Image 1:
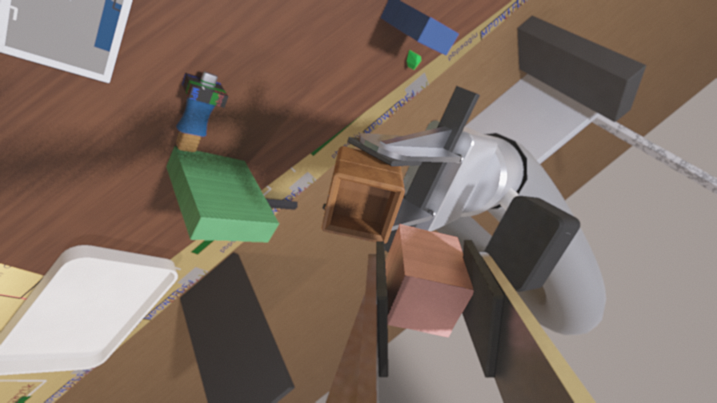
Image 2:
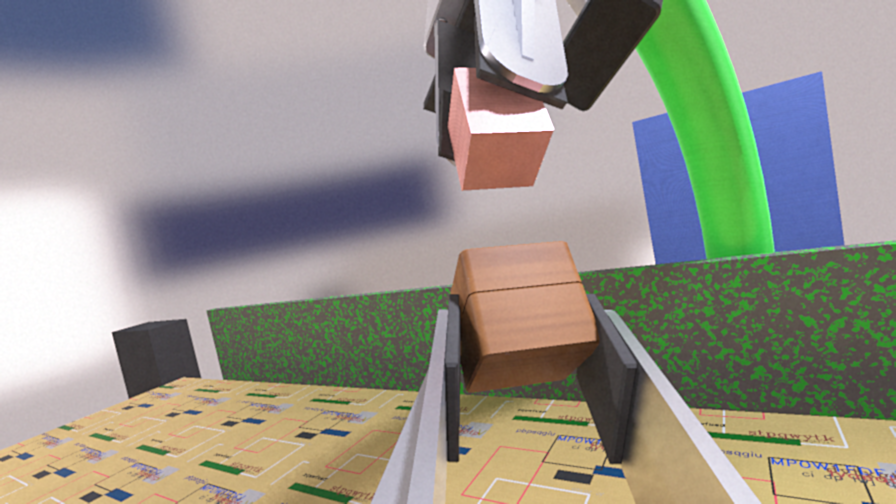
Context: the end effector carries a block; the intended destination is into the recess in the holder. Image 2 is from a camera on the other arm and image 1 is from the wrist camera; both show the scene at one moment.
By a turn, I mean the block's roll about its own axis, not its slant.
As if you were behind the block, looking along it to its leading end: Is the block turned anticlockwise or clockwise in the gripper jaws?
clockwise
